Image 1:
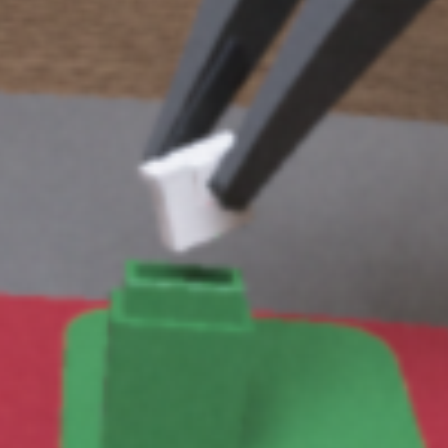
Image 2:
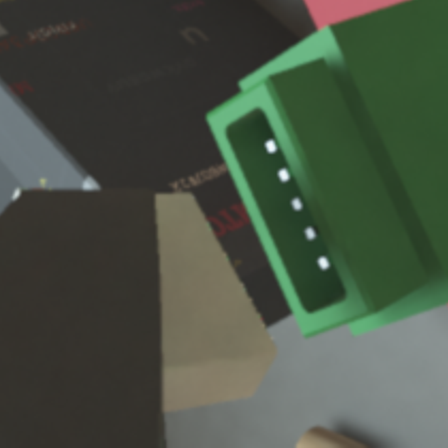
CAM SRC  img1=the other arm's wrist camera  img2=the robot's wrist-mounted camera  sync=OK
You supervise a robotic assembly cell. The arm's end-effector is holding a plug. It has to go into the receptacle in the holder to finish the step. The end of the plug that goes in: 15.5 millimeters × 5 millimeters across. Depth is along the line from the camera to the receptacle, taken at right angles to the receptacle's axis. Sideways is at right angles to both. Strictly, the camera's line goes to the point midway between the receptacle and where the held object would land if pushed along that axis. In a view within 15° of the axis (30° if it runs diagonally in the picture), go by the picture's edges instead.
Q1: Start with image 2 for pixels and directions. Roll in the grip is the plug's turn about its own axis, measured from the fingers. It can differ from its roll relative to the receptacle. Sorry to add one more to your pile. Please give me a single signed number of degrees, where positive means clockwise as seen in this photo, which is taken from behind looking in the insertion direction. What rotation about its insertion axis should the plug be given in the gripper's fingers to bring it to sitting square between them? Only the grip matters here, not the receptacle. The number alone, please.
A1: -22

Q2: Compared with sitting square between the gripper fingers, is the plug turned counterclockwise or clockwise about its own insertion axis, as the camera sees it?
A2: Clockwise

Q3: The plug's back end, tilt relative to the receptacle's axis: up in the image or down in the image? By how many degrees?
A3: up, 16°

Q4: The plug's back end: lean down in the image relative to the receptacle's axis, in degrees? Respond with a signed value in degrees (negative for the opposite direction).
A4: -16

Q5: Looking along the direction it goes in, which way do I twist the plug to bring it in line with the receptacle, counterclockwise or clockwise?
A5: Twist it 29° clockwise.

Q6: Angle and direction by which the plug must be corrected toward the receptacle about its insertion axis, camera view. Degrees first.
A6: 29° clockwise

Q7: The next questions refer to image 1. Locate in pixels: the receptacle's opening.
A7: [184, 274]

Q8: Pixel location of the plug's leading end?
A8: [209, 232]

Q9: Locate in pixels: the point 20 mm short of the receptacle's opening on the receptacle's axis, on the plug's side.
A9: [195, 163]

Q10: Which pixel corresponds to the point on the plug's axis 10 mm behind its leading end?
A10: [198, 178]

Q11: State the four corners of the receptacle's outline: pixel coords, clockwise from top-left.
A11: [135, 263], [231, 270], [234, 284], [136, 277]

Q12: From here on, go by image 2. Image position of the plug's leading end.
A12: [221, 289]

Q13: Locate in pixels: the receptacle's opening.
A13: [283, 210]

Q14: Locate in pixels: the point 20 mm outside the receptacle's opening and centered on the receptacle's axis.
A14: [74, 306]

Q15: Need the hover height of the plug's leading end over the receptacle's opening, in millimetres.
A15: 8 mm

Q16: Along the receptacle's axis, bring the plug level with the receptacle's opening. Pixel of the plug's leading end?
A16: [297, 251]

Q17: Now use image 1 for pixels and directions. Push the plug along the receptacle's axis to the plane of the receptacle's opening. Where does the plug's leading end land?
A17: [204, 276]

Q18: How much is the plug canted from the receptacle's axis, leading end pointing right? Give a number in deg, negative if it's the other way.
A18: 16
